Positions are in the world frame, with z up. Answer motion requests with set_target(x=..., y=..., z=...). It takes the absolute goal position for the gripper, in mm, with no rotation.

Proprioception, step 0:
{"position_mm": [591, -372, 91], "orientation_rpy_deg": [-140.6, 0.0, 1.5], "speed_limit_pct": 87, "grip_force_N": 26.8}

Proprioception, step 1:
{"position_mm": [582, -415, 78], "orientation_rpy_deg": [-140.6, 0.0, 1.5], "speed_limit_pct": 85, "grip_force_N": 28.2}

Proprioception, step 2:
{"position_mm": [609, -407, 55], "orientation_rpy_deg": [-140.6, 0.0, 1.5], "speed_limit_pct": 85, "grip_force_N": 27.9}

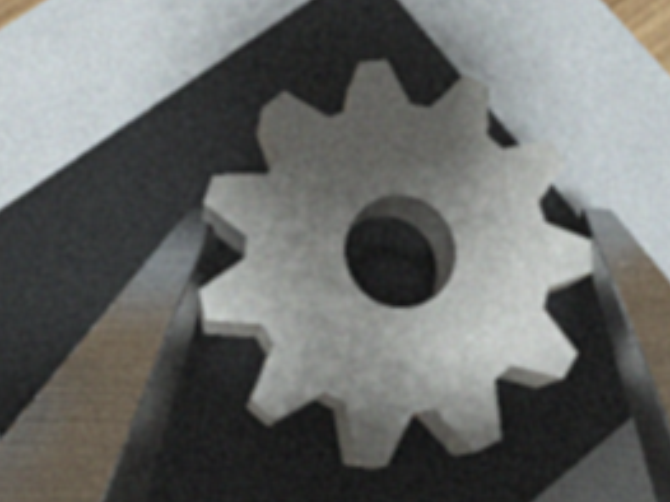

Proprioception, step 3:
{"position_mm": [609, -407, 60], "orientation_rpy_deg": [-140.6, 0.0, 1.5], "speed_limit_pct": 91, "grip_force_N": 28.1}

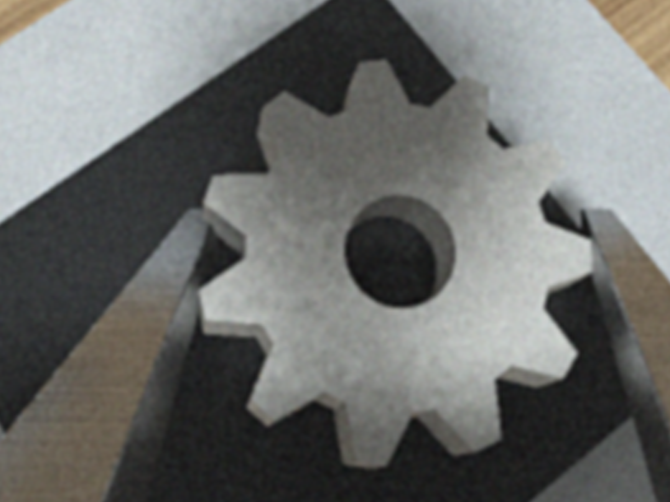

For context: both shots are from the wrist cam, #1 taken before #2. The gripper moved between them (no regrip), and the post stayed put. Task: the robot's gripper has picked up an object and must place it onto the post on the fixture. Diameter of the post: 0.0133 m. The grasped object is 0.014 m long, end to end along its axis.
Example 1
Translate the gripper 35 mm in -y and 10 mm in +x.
set_target(x=619, y=-442, z=60)

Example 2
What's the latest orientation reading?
[-140.6, 0.0, 1.5]
